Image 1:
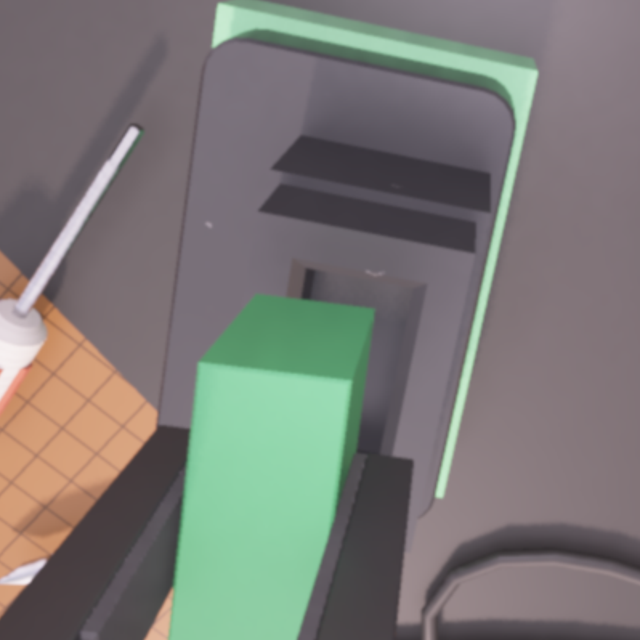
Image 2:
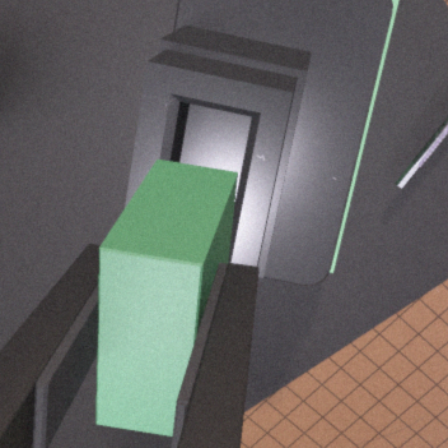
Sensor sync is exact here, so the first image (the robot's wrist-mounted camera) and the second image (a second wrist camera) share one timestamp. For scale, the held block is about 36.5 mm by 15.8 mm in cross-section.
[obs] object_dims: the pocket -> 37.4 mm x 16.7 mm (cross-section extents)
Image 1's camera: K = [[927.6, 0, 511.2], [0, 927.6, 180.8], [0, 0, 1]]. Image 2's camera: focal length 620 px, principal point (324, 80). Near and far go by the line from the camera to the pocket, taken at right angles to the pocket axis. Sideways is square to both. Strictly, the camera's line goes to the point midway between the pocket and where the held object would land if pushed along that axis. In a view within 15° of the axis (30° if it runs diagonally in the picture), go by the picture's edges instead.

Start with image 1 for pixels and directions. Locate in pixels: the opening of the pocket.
(338, 391)

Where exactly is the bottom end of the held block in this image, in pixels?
(300, 429)

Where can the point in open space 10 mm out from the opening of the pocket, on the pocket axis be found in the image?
(327, 424)

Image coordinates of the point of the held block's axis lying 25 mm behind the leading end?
(262, 520)

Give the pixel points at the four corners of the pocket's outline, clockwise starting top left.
(303, 272), (412, 293), (370, 502), (267, 485)

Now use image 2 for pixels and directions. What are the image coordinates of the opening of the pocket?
(200, 187)

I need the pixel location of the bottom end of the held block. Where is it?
(191, 243)

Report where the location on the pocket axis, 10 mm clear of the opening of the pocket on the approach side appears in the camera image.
(190, 205)

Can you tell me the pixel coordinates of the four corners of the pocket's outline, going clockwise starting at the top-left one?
(177, 103), (250, 119), (221, 266), (152, 252)

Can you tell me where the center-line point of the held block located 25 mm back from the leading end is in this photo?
(152, 333)

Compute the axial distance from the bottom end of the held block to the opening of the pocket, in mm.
19 mm

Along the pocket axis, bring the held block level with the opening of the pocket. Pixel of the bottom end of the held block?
(209, 205)

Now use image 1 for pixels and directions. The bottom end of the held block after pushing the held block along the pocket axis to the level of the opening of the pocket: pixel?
(323, 367)

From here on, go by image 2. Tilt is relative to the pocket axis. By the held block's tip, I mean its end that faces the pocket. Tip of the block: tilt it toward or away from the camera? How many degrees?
Away, 7.8°

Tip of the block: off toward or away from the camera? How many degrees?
Toward, 7.8°

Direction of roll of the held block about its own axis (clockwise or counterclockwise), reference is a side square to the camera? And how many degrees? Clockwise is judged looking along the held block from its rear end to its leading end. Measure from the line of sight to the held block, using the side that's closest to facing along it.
Counterclockwise, 15.2 deg

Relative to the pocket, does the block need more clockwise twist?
Yes.

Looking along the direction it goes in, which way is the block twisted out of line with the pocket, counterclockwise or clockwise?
It's twisted 3.4° counterclockwise out of line.

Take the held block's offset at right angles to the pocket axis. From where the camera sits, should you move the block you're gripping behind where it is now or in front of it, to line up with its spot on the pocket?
In front

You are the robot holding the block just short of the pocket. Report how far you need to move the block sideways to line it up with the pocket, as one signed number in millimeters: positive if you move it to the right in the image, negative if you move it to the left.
-4 mm

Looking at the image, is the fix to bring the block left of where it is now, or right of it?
The fix is to bring it left.

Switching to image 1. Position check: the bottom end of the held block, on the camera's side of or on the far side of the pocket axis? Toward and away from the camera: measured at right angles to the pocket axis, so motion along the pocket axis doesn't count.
Camera's side

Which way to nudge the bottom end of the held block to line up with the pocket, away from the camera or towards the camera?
Away
